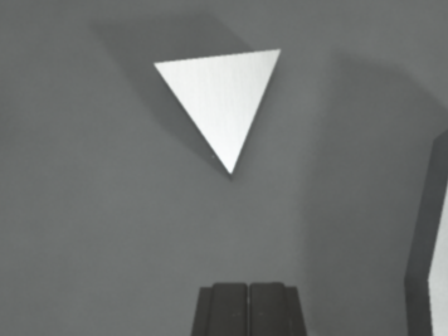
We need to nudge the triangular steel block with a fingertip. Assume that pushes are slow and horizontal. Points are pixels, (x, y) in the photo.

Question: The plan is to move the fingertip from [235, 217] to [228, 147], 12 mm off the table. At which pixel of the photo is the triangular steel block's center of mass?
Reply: [223, 103]

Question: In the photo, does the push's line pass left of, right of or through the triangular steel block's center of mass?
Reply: Through it

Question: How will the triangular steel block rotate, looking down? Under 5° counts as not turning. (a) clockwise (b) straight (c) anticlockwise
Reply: b
